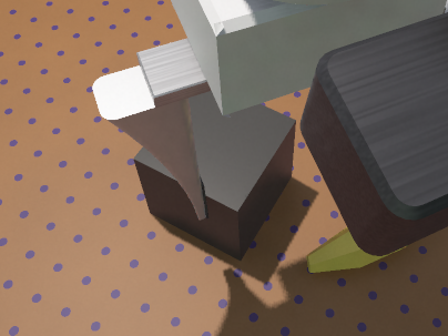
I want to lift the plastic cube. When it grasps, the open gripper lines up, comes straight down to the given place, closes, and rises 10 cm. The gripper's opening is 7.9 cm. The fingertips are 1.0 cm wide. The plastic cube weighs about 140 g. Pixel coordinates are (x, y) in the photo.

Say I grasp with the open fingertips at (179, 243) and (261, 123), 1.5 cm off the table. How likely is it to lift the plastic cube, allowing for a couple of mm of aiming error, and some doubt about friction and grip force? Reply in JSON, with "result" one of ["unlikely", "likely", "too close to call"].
{"result": "likely"}
